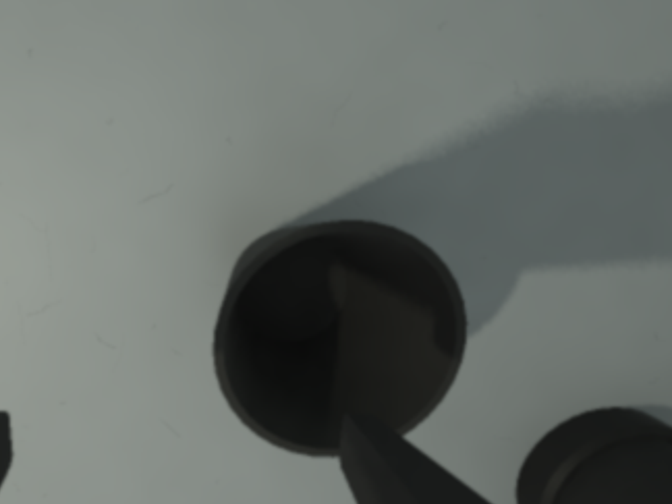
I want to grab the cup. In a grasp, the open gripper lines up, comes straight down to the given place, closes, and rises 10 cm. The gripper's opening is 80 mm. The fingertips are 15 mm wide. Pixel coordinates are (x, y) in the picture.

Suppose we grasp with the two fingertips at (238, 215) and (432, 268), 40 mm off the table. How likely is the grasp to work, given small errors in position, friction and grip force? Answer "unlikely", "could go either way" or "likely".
could go either way
